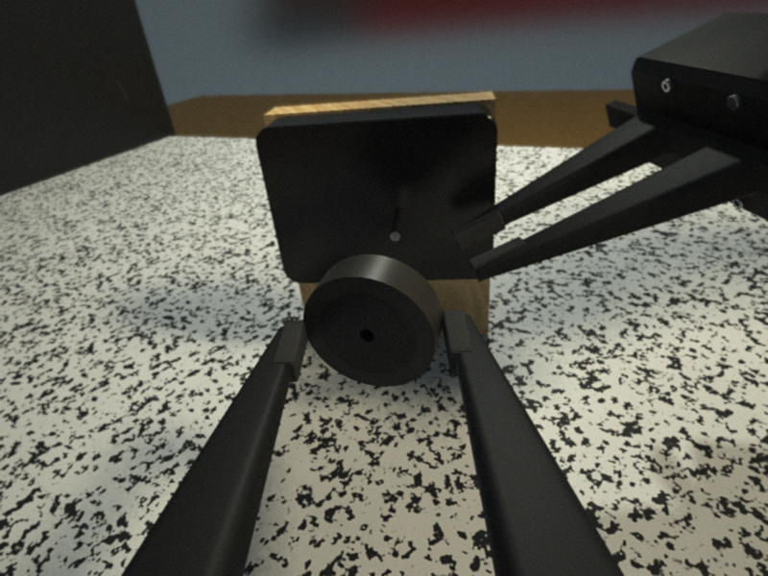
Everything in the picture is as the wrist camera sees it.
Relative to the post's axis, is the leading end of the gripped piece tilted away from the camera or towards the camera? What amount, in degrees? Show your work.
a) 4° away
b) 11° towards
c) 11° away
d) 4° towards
Leading end at (380, 309)
10 mm back along its center line: (370, 328)
If it were straight, that would be at (376, 327)
The difference has a component of 1.7 px away from the camera
At about 2.58 px/mm, that's 1.7 / 2.58 = 0.7 mm
Its back end leans asin(0.7 / 10) = 4° that way, so its leading end points towards the camera
So: d
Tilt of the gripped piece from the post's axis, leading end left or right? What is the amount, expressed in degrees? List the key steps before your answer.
Leading end at (380, 309)
10 mm back along its center line: (370, 328)
If it were straight, that would be at (376, 327)
The difference has a component of 5.8 px left
At about 3.24 px/mm, that's 5.8 / 3.24 = 1.8 mm
Its back end leans asin(1.8 / 10) = 10° that way, so its leading end points right
So: 10° right
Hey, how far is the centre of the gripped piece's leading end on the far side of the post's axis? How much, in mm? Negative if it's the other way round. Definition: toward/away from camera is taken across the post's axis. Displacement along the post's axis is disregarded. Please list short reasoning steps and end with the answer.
Leading end at (380, 309), post at (395, 236)
Gap along the axis ≈ 50.7 mm
Pushed straight on, it lands at (392, 240)
Its miss has a component of 4.3 px away from the camera
Scale that way ≈ 2.16 px/mm
Offset = 4.3 / 2.16 = 2.0 mm
So: 2.0
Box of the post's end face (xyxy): [390, 231, 400, 241]
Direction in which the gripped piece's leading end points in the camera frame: [0.28, -0.53, 0.80]
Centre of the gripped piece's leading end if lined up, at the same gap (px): (383, 305)
